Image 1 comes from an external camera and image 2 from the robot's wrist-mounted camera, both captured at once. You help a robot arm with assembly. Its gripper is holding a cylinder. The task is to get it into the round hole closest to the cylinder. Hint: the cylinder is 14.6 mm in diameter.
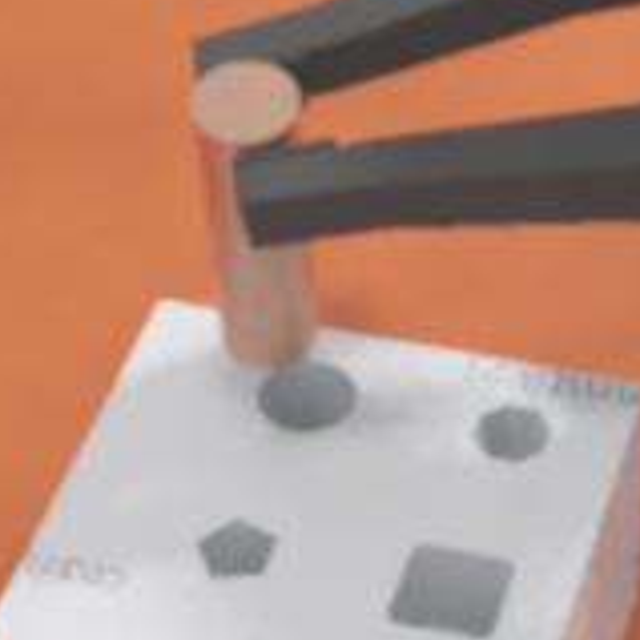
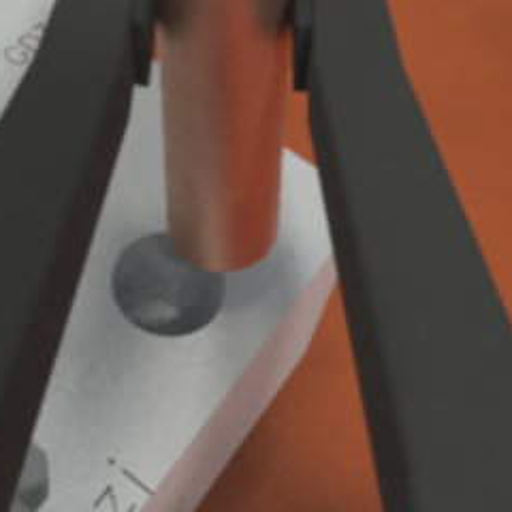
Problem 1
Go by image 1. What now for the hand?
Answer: Swing the cylinder's top 9 deg further from the camera, pivoting on its bottom. Shift the cylinder 4.5 mm to the right and 4.9 mm nearer to the camera. Then push it straight in.
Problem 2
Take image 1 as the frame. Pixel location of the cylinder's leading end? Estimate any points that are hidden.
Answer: [269, 331]
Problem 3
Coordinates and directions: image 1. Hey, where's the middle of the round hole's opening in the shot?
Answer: [307, 396]
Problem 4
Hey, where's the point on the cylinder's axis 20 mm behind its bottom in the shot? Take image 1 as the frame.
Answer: [260, 245]
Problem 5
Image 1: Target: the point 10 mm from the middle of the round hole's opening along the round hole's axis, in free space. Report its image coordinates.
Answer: [301, 348]
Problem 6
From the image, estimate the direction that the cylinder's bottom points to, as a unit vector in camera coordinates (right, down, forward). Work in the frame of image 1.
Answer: [-0.02, 0.52, 0.85]
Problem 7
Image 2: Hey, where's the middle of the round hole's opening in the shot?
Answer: [168, 282]
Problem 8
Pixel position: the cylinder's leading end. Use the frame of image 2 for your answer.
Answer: [223, 222]
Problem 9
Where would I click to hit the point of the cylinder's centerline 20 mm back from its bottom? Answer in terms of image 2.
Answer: [223, 123]
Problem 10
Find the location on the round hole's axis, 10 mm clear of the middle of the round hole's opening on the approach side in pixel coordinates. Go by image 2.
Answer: [179, 240]
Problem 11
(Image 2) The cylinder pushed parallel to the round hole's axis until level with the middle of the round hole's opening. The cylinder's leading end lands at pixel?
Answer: [211, 263]
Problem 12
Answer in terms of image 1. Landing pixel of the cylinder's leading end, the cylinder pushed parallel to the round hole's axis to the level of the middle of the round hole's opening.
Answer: [275, 377]
